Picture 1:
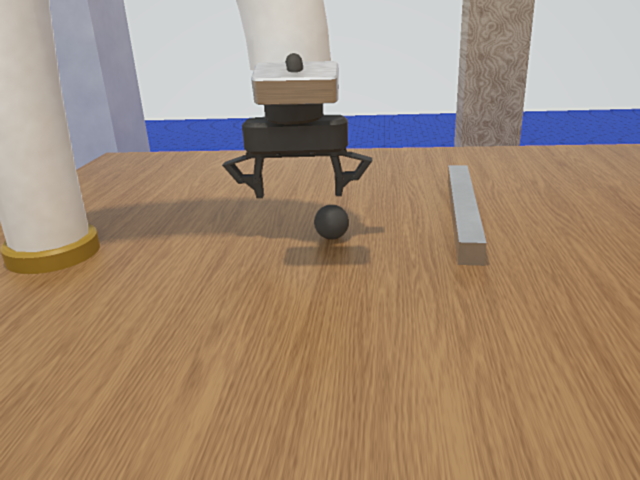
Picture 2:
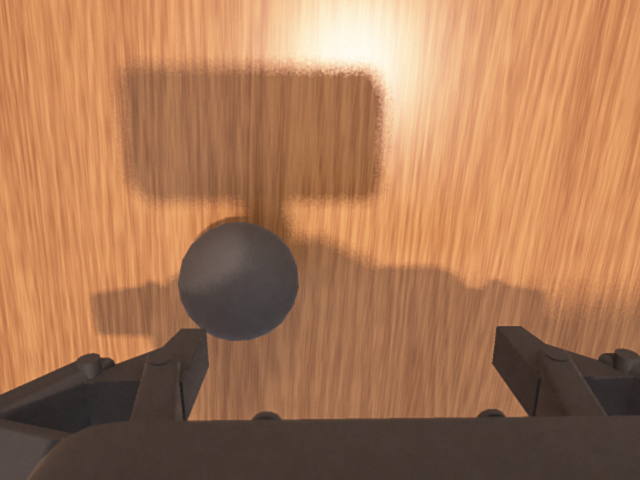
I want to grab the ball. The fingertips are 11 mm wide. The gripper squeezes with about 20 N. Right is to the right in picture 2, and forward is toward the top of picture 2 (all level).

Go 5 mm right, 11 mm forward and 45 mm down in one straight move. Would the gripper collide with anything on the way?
Yes.
